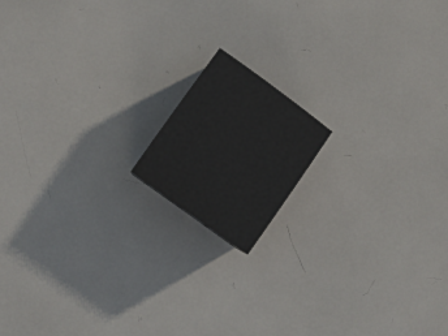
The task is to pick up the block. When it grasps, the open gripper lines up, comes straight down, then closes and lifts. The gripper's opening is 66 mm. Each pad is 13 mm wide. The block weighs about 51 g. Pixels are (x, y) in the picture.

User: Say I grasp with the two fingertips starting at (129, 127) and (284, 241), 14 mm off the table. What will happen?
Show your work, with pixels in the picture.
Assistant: Way in: clear.
The fingers overlap it by 11 mm from their tips.
Width at the pads: 45 mm
Once gripped, the pads press on it head-on.
Weight: about 51 g
Center of mass: (228, 152), 13 mm horizontally from the middle of where it's gripped
The pads can hold that.
Answer: It's held firmly, and lifts cleanly.
